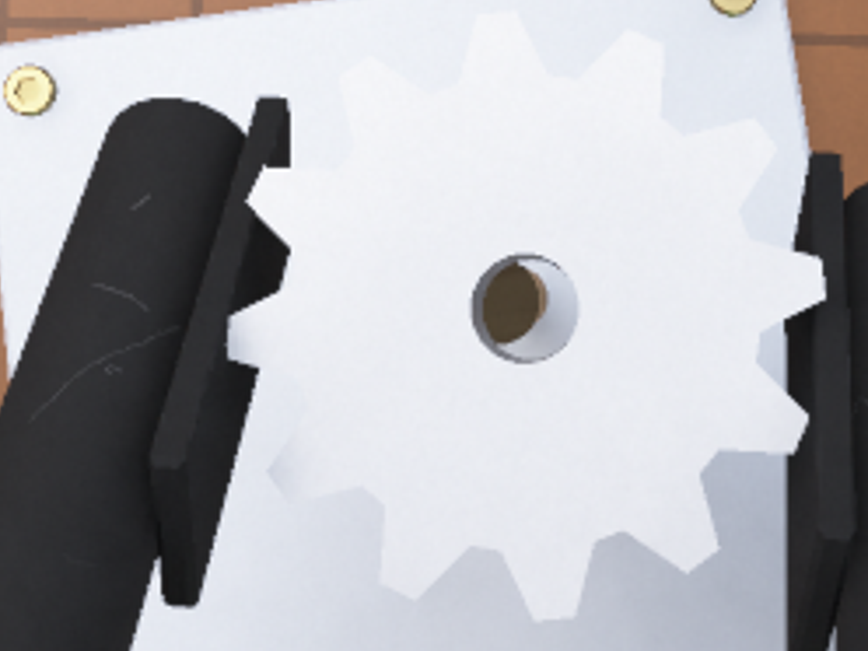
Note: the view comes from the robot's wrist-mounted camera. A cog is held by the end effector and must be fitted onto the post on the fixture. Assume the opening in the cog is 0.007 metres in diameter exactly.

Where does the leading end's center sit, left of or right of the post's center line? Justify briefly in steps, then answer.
Leading end at [531, 309], post at [496, 301]
Gap along the axis ≈ 3.0 mm
Pushed straight on, it lands at [531, 308]
Its miss has a component of 35.2 px right
Scale that way ≈ 13.64 px/mm
Offset = 35.2 / 13.64 = 2.6 mm
Answer: Right
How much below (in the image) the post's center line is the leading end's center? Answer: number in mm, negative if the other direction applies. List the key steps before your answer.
Leading end at [531, 309], post at [496, 301]
Gap along the axis ≈ 3.0 mm
Pushed straight on, it lands at [531, 308]
Its miss has a component of 7.3 px down in the image
Scale that way ≈ 13.82 px/mm
Offset = 7.3 / 13.82 = 0.5 mm
Answer: 0.5
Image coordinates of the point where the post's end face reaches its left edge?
[453, 301]
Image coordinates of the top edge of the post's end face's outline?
[496, 257]
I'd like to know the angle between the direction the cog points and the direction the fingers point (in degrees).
47
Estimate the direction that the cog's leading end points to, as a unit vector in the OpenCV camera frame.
[0.02, 0.17, 0.99]
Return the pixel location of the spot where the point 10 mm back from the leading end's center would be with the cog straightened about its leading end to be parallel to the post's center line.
[528, 310]
